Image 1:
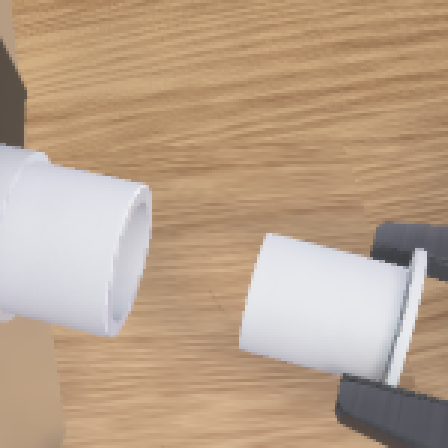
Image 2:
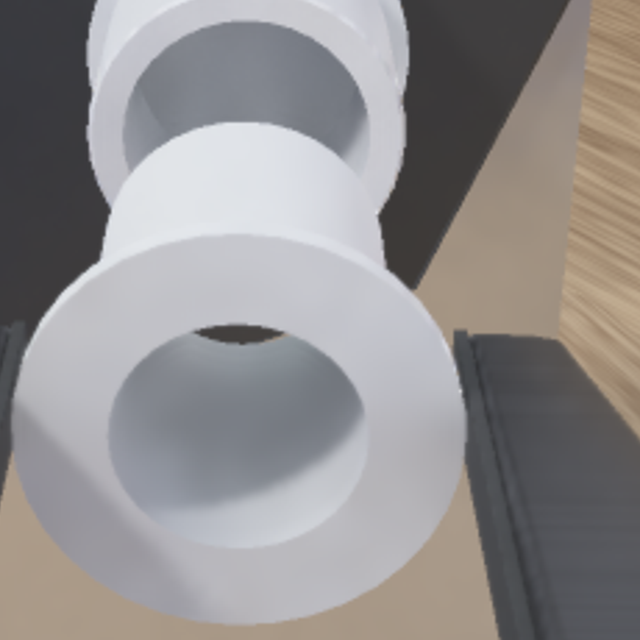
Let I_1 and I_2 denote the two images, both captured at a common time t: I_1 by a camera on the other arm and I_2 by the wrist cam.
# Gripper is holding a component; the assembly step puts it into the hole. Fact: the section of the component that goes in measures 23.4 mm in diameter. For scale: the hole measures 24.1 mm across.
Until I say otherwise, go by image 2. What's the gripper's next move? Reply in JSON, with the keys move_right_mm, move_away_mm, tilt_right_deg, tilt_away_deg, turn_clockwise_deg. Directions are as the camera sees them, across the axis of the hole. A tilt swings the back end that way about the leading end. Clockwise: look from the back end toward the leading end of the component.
{"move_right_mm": 0.0, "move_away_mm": 0.0, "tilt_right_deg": 0, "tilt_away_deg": 0, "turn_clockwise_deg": 0}
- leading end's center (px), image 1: (254, 291)
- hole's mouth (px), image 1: (130, 261)
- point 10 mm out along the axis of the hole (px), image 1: (179, 273)
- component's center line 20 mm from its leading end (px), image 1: (355, 317)
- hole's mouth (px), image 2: (246, 138)
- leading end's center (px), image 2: (243, 250)
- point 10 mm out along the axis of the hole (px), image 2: (245, 179)
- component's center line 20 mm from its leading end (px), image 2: (240, 366)
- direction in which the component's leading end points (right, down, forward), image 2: [0.02, -0.42, 0.91]
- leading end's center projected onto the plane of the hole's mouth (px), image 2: (245, 138)
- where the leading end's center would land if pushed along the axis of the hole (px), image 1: (130, 261)
